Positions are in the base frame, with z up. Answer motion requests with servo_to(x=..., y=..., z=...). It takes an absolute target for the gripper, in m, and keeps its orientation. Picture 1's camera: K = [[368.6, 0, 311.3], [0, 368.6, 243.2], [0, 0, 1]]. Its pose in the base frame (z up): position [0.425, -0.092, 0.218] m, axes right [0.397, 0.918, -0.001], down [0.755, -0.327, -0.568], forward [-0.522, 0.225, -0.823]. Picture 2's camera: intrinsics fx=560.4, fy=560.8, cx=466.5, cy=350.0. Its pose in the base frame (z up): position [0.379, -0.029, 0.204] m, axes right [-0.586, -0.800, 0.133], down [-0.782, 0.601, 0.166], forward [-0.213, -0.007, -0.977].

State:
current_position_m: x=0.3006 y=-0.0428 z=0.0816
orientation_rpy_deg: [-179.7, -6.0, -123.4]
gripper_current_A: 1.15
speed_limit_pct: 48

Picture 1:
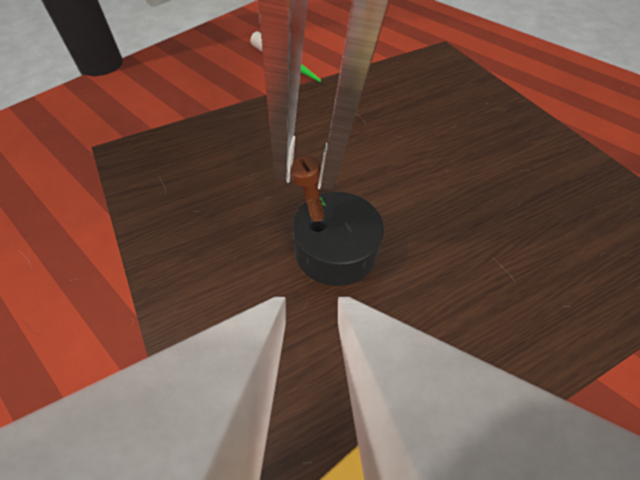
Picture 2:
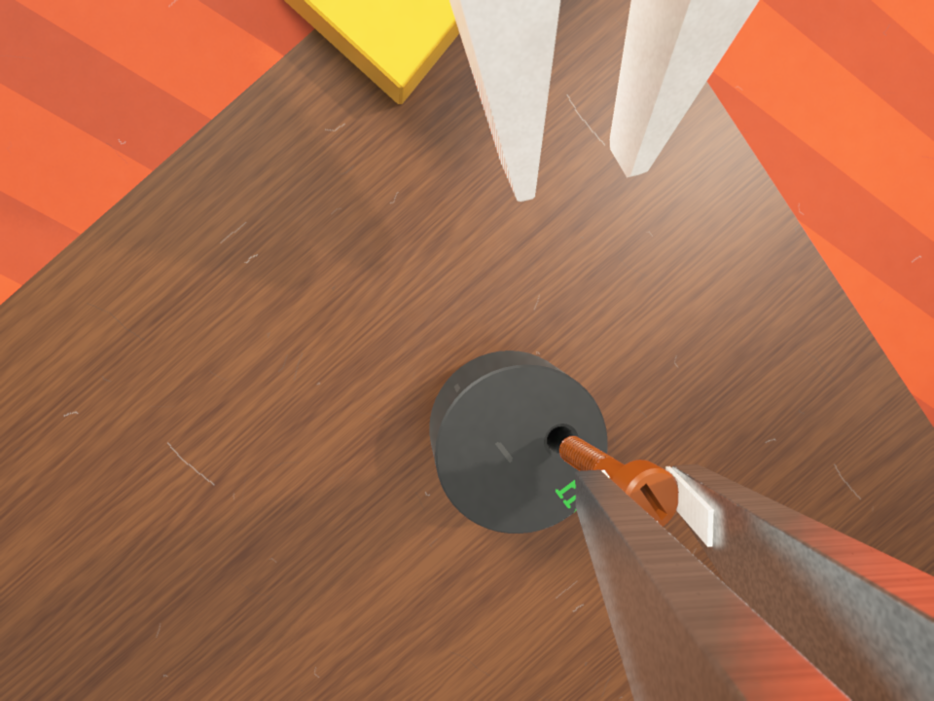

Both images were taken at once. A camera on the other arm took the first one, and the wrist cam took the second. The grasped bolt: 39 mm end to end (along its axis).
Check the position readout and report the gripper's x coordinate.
0.3006
